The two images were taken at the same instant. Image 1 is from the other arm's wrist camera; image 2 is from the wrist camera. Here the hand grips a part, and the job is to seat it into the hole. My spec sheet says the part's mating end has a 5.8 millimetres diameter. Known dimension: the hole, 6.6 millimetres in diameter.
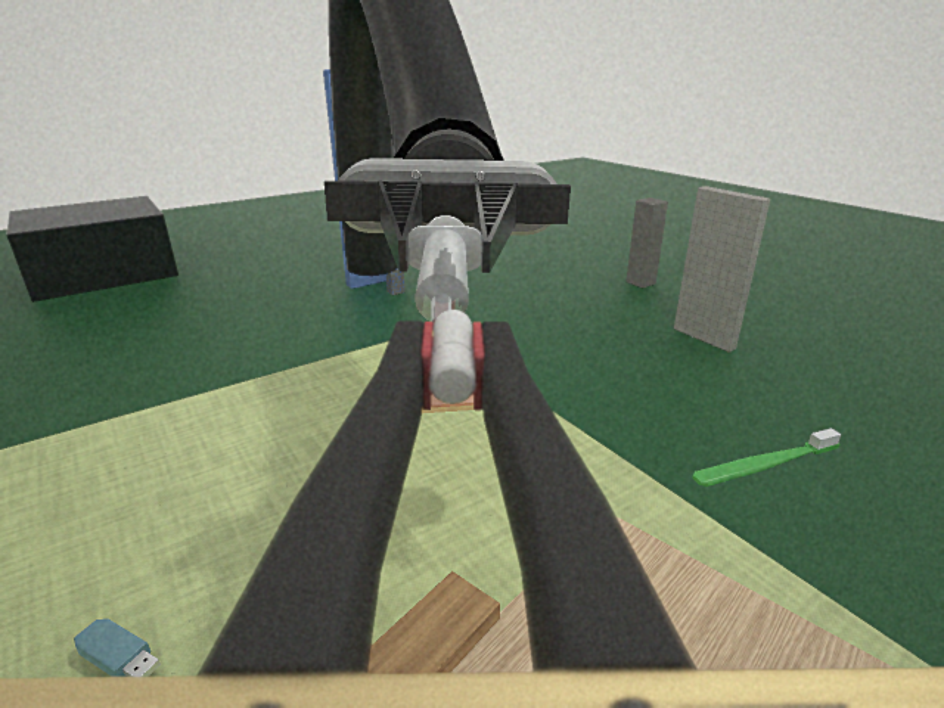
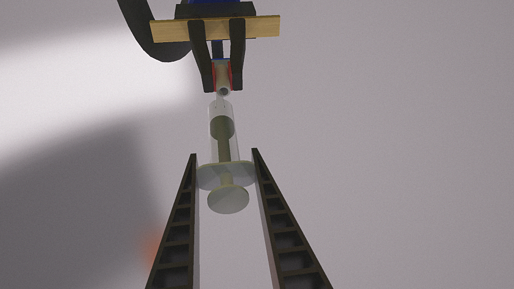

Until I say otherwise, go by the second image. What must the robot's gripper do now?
Swing the part's rear end 3° away from the viewer, pivoting on its tip. Shift the part 3.3 mm to the right and 0.7 mm away from the viewer. Then slide it straight in.
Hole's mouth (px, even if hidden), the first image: (452, 326)
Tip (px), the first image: (440, 325)
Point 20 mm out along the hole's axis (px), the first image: (453, 297)
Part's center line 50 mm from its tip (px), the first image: (443, 270)
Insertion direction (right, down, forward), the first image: [0.03, 0.46, -0.89]
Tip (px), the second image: (218, 92)
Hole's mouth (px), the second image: (223, 91)
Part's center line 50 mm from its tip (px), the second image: (223, 139)
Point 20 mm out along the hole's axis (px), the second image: (225, 108)
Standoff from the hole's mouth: 2.1 mm
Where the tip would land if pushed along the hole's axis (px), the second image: (218, 91)
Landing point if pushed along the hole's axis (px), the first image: (439, 328)

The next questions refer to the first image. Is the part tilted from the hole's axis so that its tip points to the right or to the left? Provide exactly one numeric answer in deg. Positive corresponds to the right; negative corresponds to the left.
0

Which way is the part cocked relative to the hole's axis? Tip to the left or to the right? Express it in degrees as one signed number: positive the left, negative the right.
0
